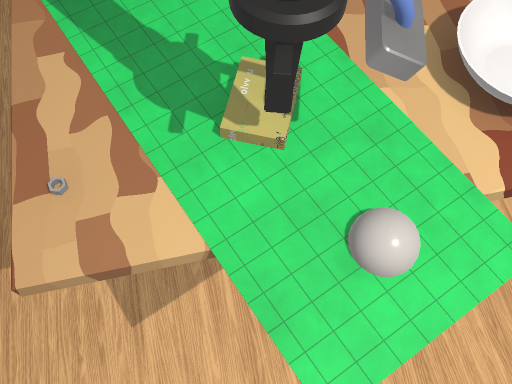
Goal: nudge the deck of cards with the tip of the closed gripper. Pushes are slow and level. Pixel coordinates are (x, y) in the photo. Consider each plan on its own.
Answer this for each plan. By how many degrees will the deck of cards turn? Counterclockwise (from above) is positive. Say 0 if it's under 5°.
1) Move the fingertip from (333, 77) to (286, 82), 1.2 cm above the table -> 16
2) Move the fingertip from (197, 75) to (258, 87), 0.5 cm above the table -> -25
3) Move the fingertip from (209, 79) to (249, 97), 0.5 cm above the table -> 0
